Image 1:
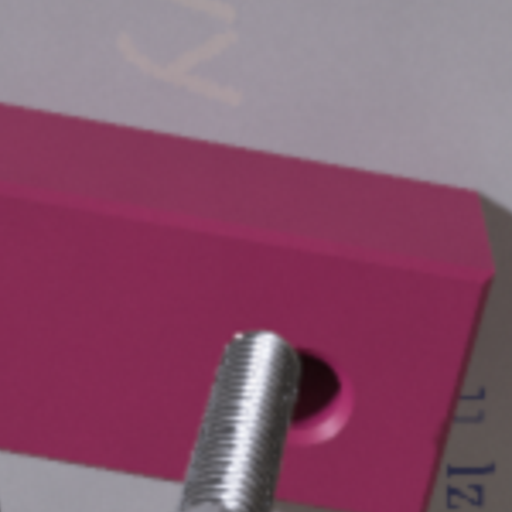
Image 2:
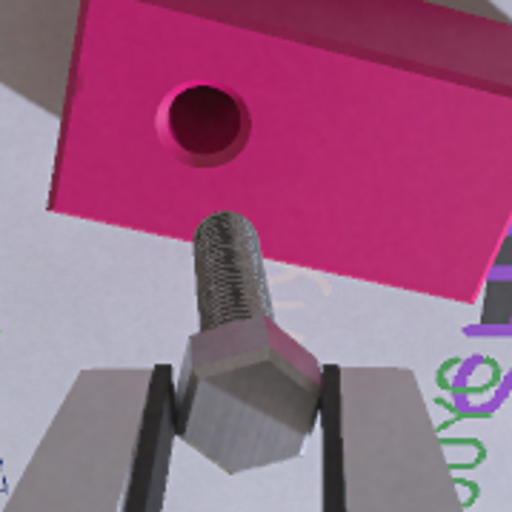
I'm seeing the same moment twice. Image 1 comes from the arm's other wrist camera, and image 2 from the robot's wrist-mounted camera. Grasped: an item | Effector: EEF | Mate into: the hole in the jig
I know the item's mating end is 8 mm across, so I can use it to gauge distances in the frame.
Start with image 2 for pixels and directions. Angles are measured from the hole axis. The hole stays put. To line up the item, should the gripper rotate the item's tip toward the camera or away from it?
Rotate the tip 5.7° toward the camera.
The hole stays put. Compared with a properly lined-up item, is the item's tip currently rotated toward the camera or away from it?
The tip is rotated 5.7° away from the camera.
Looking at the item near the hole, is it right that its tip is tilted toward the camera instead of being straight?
No
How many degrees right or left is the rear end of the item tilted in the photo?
3.5° right.
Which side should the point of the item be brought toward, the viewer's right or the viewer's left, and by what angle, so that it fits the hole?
The viewer's right, 3.5°
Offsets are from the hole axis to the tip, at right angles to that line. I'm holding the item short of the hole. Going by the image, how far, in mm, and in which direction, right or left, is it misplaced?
3.1 mm, right
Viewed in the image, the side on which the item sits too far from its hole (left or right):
Right
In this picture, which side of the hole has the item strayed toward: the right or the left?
It has strayed toward the right.
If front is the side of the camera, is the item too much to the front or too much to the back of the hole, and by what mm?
Too much to the back, 9.4 mm.
